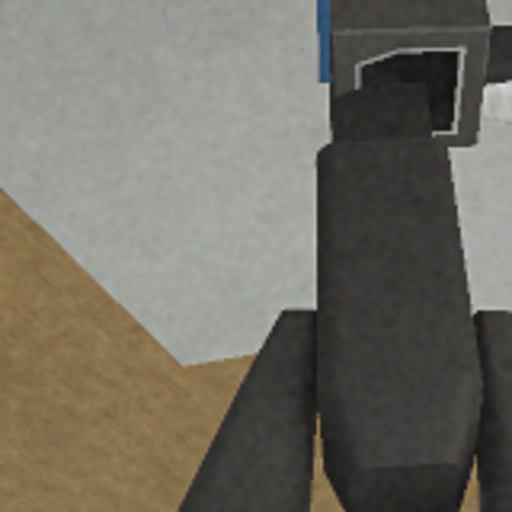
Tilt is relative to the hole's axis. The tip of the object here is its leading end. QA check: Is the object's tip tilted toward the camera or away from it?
The tip is tilted 2° away from the camera.

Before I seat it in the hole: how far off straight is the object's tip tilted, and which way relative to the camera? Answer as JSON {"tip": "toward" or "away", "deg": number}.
{"tip": "away", "deg": 2}

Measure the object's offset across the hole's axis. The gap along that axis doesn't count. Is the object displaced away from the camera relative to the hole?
Yes

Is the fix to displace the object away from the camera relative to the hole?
No

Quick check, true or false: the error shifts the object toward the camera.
False

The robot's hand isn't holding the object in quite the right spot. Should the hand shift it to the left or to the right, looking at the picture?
It should shift it to the right.

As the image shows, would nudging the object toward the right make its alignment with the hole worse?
No
